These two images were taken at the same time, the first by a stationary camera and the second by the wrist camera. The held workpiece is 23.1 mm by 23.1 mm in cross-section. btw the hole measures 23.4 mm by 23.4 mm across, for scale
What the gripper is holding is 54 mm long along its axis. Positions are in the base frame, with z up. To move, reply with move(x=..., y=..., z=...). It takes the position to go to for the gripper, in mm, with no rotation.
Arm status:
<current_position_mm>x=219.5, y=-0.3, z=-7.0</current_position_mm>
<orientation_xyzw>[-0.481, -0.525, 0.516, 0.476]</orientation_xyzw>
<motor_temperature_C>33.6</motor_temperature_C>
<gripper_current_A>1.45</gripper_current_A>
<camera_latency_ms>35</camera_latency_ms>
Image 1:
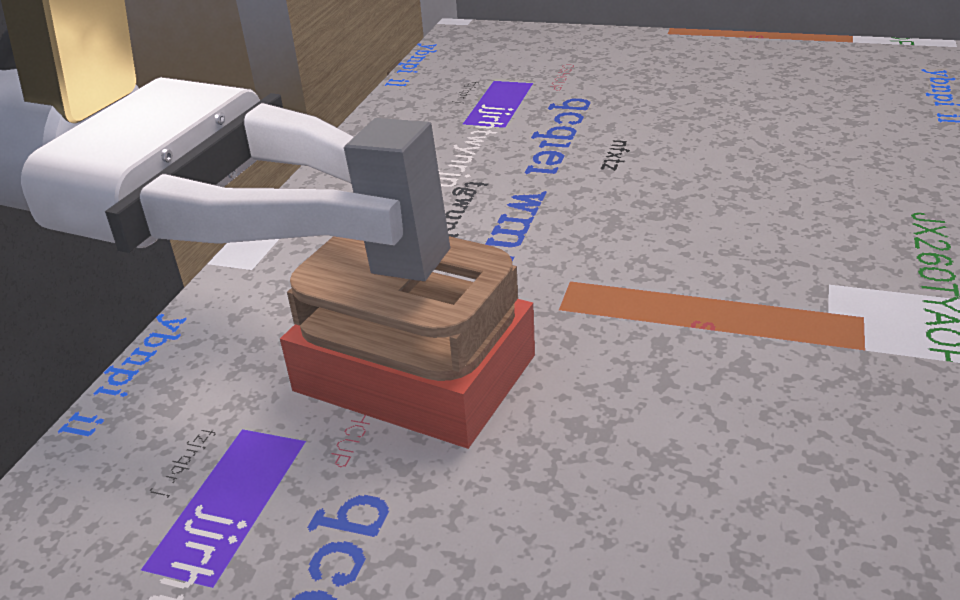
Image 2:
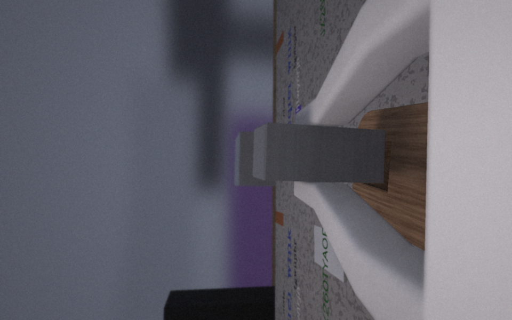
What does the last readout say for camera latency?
35 ms

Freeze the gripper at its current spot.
move(x=219.5, y=-0.3, z=-7.0)

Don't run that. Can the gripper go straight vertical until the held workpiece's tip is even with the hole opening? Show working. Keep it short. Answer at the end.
Now at x=219.5, y=-0.3, z=-7.0
Move by x=0.0, y=0.0, z=-8.8
x: 219.5 + 0.0 = 219.5
y: -0.3 + 0.0 = -0.3
z: -7.0 - 8.8 = -15.8
Final answer: move(x=219.5, y=-0.3, z=-15.8)
